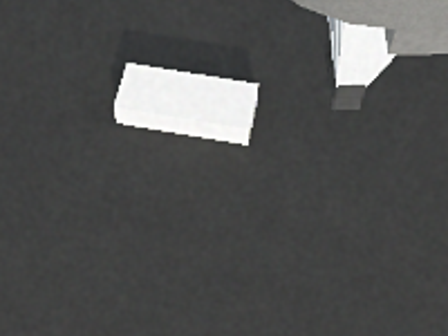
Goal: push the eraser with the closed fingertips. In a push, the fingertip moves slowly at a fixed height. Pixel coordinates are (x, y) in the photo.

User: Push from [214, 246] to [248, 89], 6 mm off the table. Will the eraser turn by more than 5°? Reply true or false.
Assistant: true
